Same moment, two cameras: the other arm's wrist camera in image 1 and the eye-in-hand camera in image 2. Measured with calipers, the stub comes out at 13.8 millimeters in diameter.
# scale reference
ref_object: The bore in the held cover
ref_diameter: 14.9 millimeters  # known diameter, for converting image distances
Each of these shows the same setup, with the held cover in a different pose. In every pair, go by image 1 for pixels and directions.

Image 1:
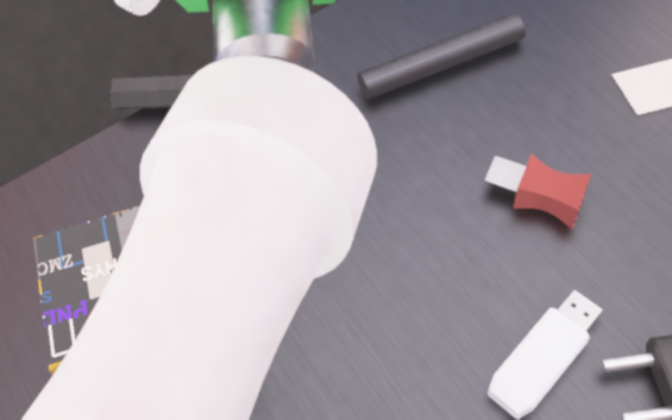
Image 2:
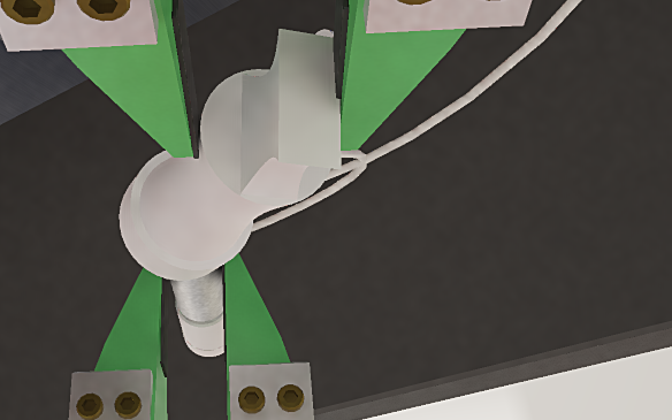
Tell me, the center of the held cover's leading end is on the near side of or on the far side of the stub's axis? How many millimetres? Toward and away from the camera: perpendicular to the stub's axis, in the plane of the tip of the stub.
near side, 3.4 mm
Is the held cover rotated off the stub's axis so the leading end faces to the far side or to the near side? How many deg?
far side, 14°
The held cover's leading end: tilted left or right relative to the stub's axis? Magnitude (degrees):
right, 21°
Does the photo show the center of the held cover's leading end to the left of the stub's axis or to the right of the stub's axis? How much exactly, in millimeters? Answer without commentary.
right, 0.8 mm
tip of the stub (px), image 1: (264, 78)

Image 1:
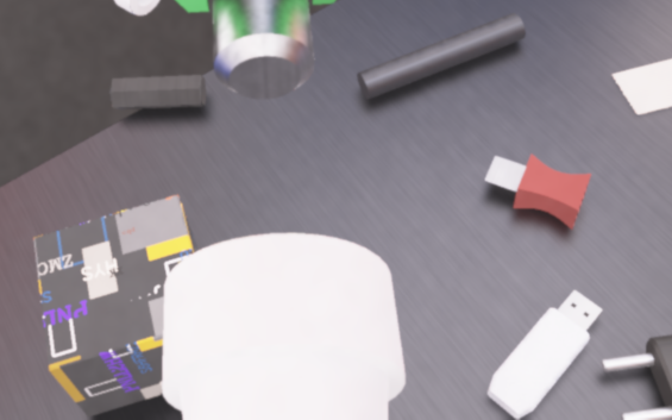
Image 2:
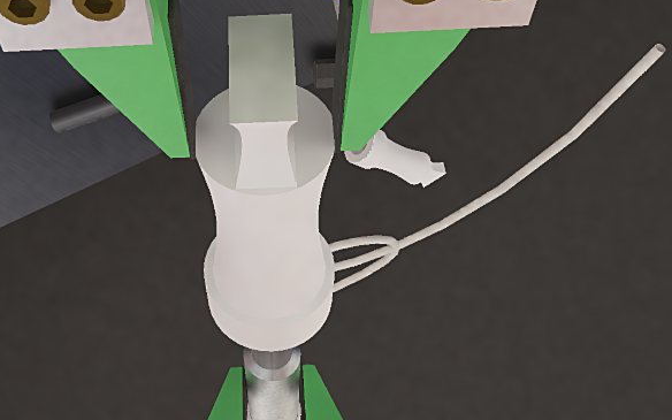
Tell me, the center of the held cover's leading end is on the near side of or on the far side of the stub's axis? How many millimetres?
0.0 mm
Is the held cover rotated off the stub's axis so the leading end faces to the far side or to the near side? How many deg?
0°
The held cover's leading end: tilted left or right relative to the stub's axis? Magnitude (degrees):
0°
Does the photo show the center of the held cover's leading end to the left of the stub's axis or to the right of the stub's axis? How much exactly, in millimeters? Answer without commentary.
0.0 mm
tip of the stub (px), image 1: (264, 78)
